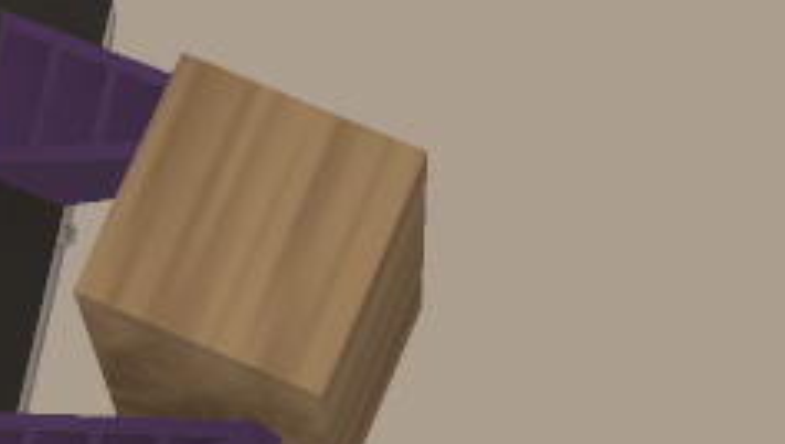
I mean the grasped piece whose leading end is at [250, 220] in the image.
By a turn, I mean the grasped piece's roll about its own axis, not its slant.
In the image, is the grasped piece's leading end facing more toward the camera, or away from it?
Toward

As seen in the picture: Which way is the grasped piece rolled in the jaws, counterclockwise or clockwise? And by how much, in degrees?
Clockwise, 12°
